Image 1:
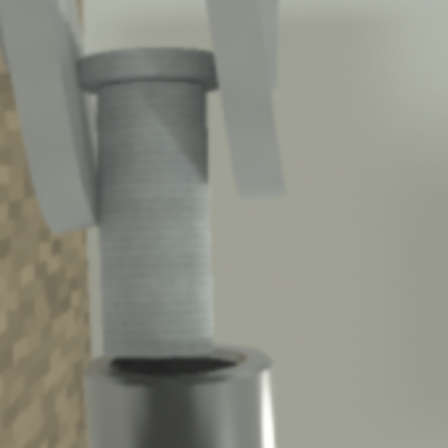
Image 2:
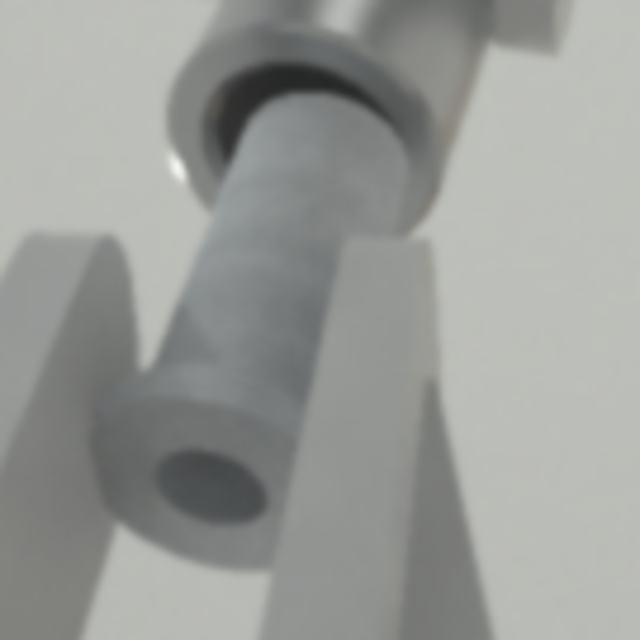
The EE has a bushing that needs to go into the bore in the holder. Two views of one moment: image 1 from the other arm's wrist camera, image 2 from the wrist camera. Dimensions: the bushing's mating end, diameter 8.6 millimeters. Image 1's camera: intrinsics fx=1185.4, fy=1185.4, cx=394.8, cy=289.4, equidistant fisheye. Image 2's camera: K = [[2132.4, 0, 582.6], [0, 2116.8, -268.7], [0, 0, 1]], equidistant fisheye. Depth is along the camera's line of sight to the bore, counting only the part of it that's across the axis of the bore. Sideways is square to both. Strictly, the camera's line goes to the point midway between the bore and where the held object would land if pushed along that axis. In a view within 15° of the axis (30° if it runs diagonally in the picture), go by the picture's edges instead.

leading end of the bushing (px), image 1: [158, 352]
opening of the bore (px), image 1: [177, 360]
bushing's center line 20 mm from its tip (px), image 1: [151, 92]
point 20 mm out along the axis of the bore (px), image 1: [167, 97]
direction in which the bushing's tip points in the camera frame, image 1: [0.03, 1.00, 0.02]
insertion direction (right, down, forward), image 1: [0.02, 0.99, 0.14]
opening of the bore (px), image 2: [301, 149]
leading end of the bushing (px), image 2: [325, 158]
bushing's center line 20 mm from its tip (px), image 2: [224, 447]
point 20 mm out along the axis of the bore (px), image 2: [189, 395]
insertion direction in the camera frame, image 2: [0.13, -0.37, 0.92]
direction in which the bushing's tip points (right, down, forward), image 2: [0.13, -0.48, 0.87]
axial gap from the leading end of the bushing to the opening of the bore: 0.7 mm
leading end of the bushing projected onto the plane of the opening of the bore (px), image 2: [328, 151]
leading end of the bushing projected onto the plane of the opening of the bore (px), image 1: [159, 361]
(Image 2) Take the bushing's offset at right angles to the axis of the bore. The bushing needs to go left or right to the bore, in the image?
Left
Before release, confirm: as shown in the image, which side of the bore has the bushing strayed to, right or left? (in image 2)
Right
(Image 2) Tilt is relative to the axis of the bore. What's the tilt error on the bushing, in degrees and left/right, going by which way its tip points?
3° left
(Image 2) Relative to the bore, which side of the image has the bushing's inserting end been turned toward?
Left
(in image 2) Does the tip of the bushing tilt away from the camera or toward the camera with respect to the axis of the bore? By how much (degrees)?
toward, 6°
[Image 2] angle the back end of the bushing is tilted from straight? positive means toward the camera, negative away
-6°
